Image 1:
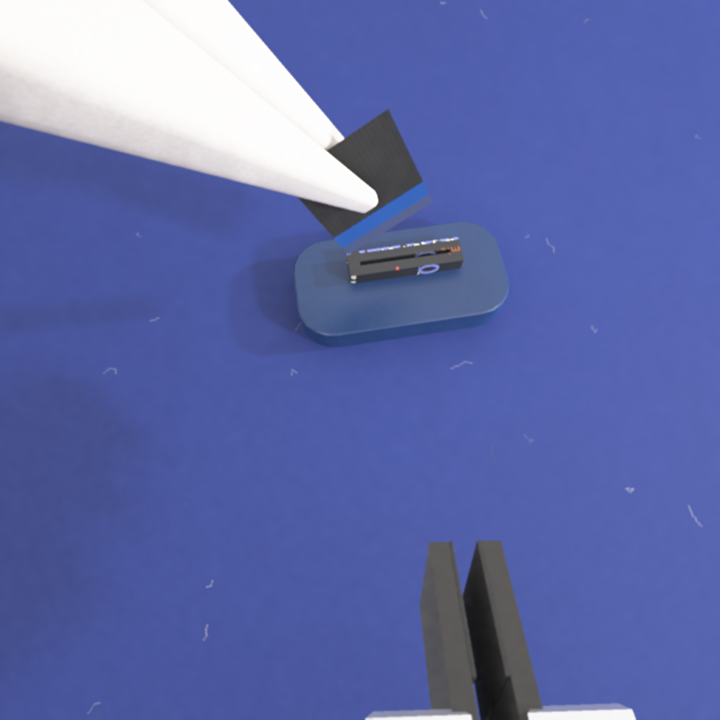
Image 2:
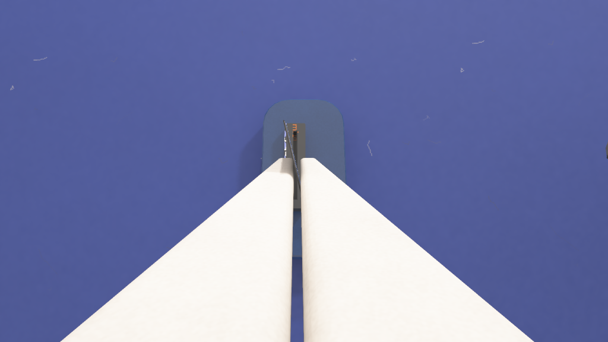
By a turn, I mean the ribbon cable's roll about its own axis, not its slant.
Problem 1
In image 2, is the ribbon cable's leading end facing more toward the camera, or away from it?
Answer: Away
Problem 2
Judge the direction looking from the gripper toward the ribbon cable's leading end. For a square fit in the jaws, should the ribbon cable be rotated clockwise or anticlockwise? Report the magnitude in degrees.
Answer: 13° clockwise
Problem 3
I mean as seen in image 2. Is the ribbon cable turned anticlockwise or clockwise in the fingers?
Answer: Anticlockwise
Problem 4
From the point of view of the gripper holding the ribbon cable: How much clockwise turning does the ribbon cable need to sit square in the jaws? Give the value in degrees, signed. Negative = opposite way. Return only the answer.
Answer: 13
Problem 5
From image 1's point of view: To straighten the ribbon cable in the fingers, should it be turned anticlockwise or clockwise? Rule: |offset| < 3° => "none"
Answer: Clockwise
